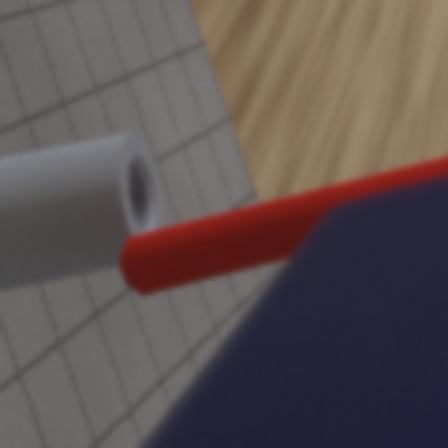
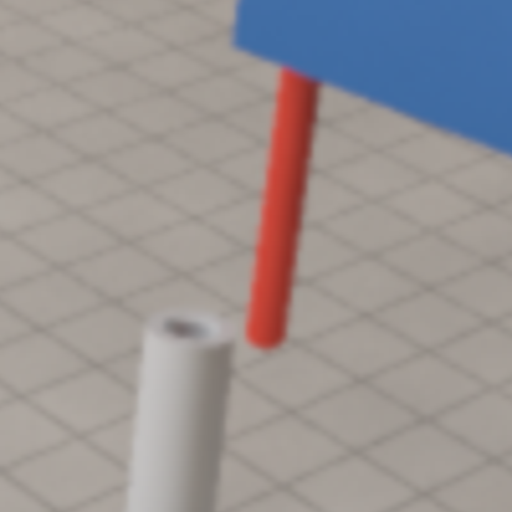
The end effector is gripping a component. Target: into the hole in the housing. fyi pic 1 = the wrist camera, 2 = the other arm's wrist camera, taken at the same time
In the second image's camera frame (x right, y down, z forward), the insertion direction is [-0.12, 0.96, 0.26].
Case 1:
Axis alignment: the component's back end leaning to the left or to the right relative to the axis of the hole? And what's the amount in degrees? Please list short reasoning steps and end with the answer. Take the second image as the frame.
Tip at (264, 343)
20 mm back along its center line: (288, 166)
If it were straight, that would be at (286, 157)
The difference has a component of 2.9 px to the right
At about 10.16 px/mm, that's 2.9 / 10.16 = 0.3 mm
Its back end leans asin(0.3 / 20) = 1° that way, so its tip points to the left
Answer: Right, 1°
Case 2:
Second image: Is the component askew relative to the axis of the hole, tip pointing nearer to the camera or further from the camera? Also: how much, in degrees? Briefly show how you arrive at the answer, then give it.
Tip at (264, 343)
20 mm back along its center line: (288, 166)
If it were straight, that would be at (286, 157)
The difference has a component of 7.4 px nearer to the camera
At about 3.5 px/mm, that's 7.4 / 3.5 = 2.1 mm
Its back end leans asin(2.1 / 20) = 6° that way, so its tip points further from the camera
Answer: Further, 6°
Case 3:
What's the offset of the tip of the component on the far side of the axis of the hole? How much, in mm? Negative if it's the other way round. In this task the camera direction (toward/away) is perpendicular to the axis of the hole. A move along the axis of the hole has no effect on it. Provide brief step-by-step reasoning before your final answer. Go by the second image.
The second image: tip at (264, 343), hole at (191, 327)
The first image: tip at (128, 268), hole at (143, 196)
Let g be the gap along the axis, d the offset away from the second image's camera, and s the offset to the right in the second image
s ≈ 7.5 mm
In the second image it looks -0.9 mm out along the axis: 0.92 g + 0.4 d - 0.01 s = -0.9
In the first image it looks 4.5 mm across the axis (down is positive): 0.59 d + 0.81 s = 4.5
Solving: g = 0.3 mm, d = -2.7 mm
Answer: -2.7
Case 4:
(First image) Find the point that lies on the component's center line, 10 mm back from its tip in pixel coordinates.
(272, 231)
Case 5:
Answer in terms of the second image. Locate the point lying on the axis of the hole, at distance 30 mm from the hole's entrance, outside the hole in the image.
(222, 47)
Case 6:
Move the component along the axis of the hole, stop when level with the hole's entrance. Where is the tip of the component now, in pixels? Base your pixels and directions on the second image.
(264, 346)
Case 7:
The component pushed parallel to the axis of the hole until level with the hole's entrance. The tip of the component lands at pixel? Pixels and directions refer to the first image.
(124, 269)
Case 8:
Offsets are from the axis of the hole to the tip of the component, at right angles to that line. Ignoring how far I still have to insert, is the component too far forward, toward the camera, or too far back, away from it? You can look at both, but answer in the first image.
It's too far forward.
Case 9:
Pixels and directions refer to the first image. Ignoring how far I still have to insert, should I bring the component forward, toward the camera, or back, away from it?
I should bring it back.
